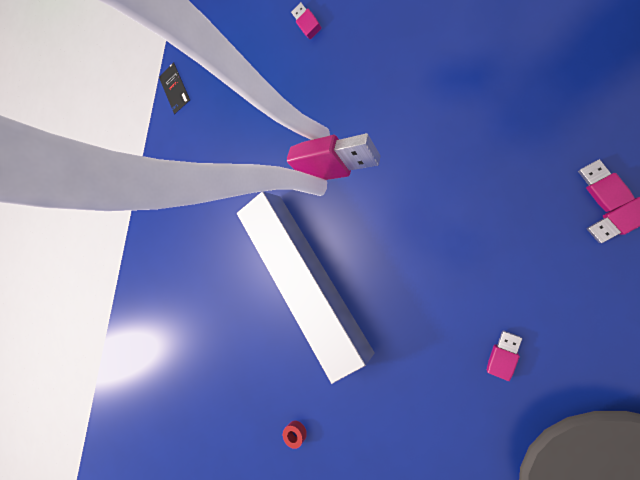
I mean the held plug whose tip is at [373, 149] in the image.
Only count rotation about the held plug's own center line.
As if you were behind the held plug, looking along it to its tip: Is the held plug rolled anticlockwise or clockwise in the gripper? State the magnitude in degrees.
25 deg anticlockwise
